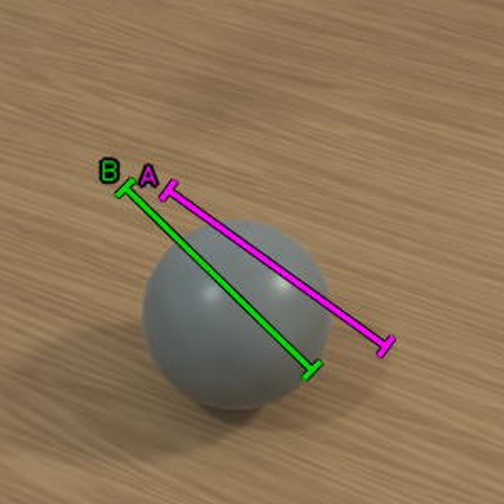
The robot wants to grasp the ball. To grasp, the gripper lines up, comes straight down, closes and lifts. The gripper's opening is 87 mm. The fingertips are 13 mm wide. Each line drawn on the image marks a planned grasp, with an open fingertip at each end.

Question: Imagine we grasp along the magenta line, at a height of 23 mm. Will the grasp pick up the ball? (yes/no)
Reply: no
